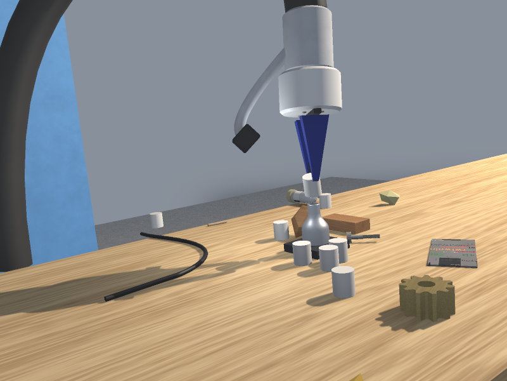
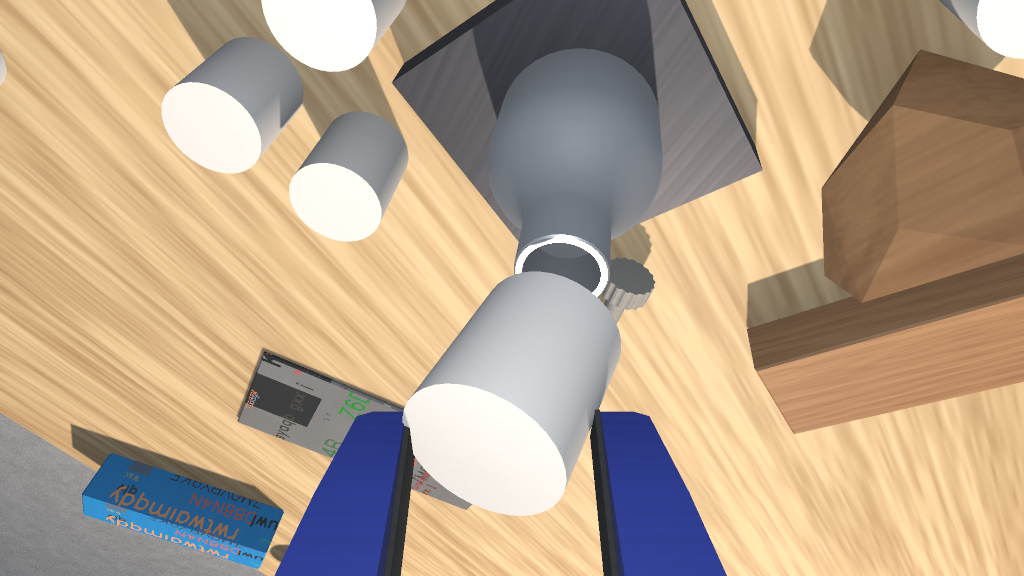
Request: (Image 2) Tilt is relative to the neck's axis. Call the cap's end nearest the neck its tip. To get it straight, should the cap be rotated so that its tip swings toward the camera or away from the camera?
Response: Toward the camera
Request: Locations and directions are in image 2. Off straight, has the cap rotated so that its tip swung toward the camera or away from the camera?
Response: Away from the camera
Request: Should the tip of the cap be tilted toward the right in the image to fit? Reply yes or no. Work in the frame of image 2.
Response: no
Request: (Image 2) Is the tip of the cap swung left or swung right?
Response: It's swung right.
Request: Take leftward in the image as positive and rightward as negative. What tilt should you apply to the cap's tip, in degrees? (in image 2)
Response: 15°
